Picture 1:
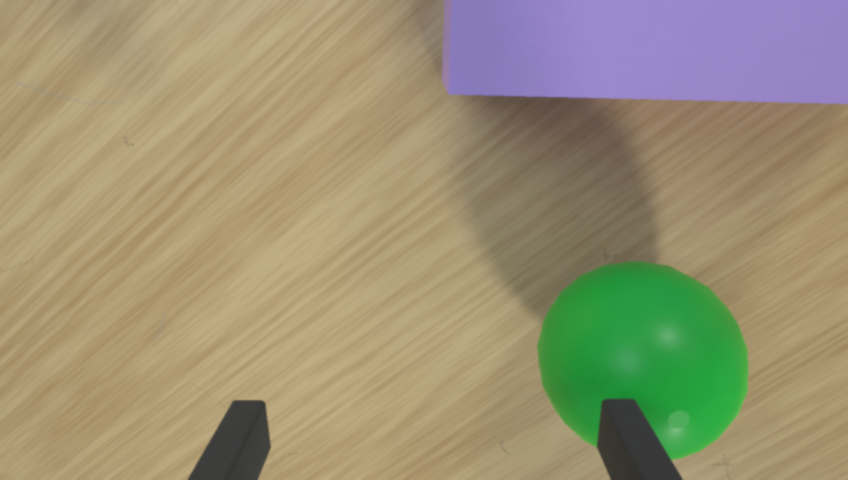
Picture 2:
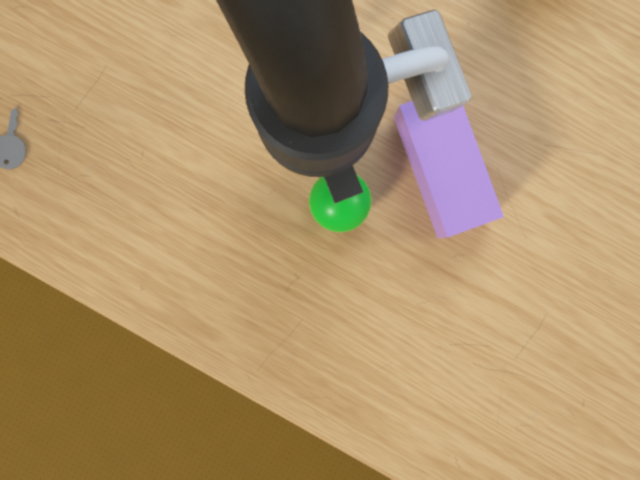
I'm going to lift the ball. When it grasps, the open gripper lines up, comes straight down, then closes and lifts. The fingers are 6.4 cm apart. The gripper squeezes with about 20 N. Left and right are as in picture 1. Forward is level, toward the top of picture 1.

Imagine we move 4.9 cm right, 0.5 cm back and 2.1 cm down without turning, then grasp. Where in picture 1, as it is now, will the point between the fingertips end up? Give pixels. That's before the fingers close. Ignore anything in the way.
(640, 383)

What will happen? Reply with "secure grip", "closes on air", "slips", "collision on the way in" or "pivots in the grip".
secure grip

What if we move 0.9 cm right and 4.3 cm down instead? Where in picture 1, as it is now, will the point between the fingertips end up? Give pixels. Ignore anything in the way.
(463, 318)

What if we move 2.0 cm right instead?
(537, 422)

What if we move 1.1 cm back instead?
(432, 467)

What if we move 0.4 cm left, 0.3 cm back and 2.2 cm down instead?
(414, 373)

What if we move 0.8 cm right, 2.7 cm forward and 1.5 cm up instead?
(483, 335)
